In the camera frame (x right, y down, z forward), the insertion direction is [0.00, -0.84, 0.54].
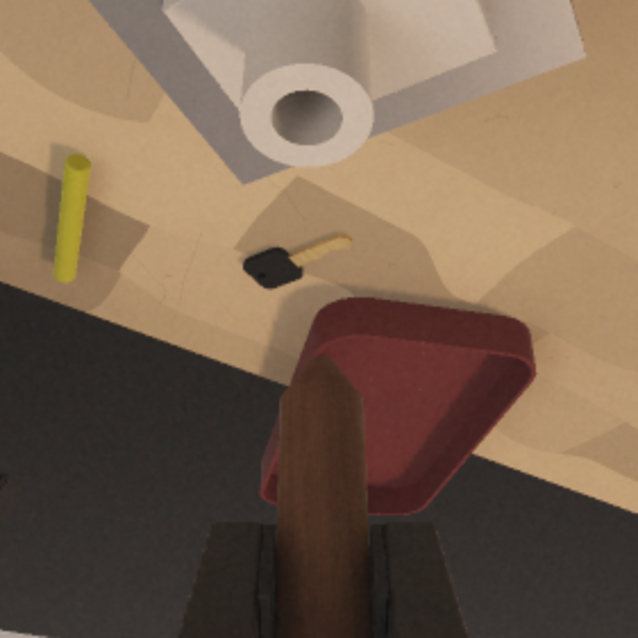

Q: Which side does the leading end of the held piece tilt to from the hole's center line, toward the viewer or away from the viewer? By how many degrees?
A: 1 degree away
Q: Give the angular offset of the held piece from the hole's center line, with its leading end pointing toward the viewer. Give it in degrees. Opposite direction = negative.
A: -1
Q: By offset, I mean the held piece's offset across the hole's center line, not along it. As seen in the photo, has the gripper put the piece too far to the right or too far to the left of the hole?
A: It has put it too far to the right.
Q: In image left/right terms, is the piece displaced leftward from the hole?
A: No
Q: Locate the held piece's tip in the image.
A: [321, 360]
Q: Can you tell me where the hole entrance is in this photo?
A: [306, 118]
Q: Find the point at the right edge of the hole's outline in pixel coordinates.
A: [342, 119]
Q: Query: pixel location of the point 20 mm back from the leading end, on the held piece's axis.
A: [322, 469]
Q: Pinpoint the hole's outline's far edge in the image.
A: [306, 145]
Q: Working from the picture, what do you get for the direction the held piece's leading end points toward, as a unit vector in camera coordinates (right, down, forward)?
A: [-0.01, -0.83, 0.56]
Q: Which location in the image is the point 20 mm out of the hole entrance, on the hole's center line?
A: [305, 190]
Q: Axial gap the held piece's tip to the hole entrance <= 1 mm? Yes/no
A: no
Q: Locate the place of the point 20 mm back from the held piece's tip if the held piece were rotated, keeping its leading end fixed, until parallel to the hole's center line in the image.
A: [320, 470]
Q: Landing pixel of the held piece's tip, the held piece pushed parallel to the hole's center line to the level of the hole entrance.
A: [322, 119]
